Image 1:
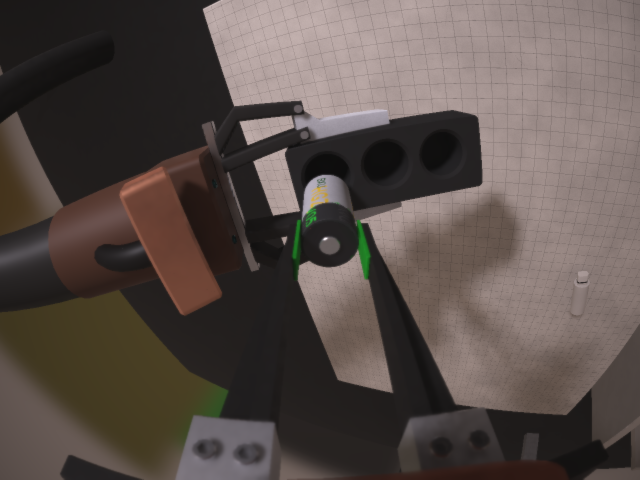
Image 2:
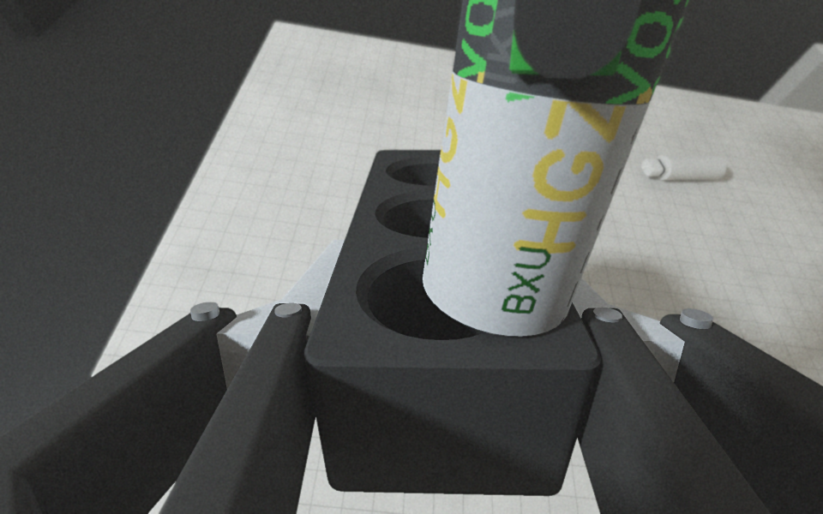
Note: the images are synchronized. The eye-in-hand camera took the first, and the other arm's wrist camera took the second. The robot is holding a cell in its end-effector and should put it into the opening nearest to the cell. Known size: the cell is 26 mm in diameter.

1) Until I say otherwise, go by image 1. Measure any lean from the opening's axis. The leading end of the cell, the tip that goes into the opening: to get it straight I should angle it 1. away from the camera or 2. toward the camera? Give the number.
1

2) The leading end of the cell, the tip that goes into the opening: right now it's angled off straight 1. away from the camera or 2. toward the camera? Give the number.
2

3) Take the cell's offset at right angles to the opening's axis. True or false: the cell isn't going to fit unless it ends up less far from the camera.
True

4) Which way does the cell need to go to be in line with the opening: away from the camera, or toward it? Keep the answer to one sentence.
It needs to go toward the camera.

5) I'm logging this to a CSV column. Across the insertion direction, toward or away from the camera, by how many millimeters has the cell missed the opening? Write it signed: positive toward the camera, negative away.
-10.4

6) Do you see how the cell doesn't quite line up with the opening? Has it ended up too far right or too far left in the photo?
It's ended up too far left.
